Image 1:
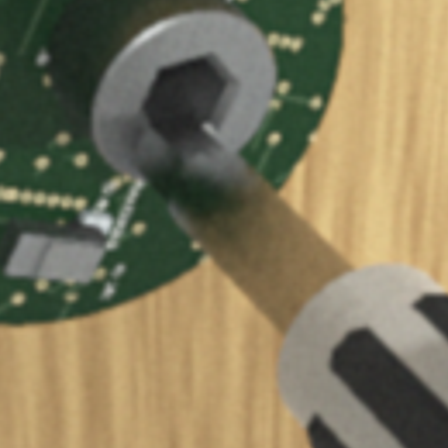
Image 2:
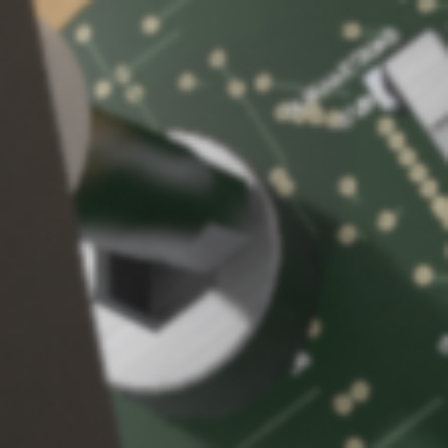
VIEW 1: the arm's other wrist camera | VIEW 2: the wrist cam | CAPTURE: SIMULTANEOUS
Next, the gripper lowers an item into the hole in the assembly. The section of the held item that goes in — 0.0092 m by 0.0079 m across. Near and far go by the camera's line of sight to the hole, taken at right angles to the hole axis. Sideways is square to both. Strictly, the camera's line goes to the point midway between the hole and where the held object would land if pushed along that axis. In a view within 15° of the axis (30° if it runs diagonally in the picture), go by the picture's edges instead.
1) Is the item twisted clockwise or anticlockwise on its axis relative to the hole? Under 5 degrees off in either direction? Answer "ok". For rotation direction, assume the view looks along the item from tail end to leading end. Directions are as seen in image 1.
ok
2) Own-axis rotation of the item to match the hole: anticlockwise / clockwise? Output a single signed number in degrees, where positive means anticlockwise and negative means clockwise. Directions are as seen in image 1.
1
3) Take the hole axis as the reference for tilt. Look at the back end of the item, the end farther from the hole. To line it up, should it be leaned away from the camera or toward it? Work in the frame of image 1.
Away
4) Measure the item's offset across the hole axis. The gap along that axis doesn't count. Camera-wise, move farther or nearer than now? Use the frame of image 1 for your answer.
Nearer
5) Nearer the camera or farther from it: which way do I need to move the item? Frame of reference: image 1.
Nearer the camera.
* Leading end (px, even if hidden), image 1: [169, 148]
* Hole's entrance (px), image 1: [188, 101]
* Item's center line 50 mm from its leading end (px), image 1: [412, 398]
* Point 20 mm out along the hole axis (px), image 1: [279, 208]
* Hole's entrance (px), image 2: [154, 256]
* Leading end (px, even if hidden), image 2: [206, 214]
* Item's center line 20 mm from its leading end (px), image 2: [104, 179]
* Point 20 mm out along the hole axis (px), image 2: [61, 190]
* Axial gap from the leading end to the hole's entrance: 0.6 mm
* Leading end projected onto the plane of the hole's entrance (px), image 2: [209, 216]
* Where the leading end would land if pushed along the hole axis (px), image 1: [166, 145]
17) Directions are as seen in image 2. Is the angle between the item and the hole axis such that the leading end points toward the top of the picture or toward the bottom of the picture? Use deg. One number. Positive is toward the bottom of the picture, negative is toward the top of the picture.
-7
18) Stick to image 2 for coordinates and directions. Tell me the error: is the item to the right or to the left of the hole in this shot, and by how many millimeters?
To the right, 4.6 millimeters
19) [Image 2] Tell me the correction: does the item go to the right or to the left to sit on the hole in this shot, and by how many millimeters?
To the left, 4.6 millimeters
